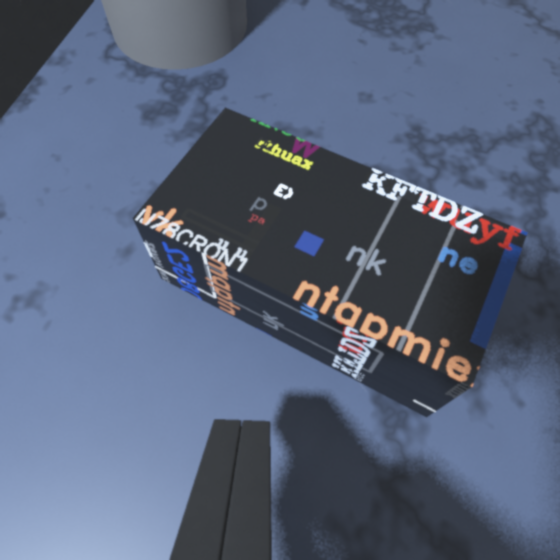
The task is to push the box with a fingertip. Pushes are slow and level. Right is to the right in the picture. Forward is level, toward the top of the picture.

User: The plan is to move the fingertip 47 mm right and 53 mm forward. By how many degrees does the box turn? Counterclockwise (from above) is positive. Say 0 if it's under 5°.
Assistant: 25

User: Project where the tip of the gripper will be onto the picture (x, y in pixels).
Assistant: (388, 273)

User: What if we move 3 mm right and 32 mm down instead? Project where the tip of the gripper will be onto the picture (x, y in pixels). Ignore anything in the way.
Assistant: (255, 453)
